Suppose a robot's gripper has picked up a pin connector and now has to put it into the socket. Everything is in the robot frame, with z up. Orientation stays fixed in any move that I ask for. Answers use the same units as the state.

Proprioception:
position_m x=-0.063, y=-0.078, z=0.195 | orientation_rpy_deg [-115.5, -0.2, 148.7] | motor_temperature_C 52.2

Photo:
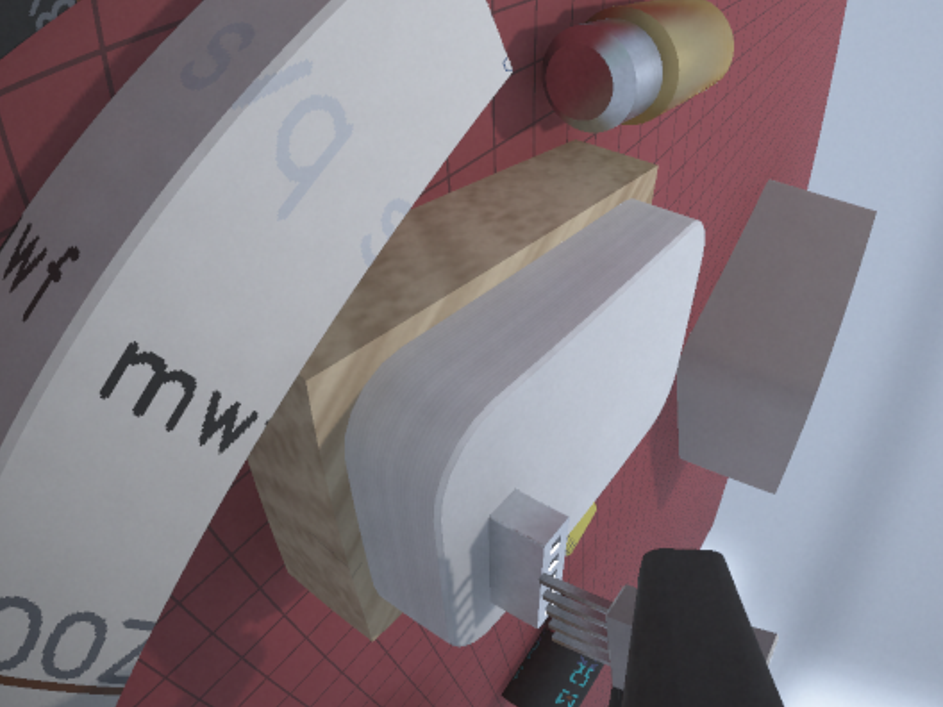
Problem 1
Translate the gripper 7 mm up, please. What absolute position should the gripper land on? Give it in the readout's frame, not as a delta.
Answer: x=-0.063, y=-0.078, z=0.202
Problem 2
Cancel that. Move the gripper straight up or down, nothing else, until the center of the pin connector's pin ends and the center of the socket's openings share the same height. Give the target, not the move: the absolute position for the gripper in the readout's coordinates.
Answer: x=-0.063, y=-0.078, z=0.194
